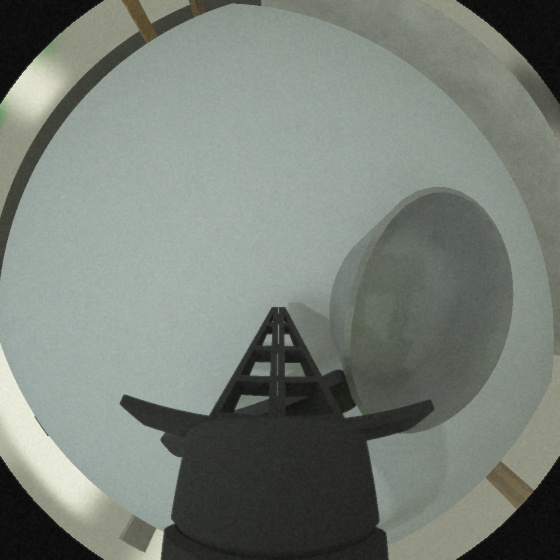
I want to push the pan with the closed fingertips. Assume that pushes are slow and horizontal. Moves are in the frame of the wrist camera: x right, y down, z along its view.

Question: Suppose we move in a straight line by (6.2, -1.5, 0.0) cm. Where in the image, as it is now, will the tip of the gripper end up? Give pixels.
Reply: (368, 286)

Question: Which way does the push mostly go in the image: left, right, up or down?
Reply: right

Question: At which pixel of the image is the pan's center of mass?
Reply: (416, 315)

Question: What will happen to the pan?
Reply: It slides, and turns clockwise by about 5° (seen from above).

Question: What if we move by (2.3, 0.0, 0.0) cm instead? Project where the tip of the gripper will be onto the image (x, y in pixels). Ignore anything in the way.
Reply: (312, 308)

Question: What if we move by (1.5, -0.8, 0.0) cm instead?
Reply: (301, 296)

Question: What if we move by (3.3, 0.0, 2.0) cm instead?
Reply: (322, 305)
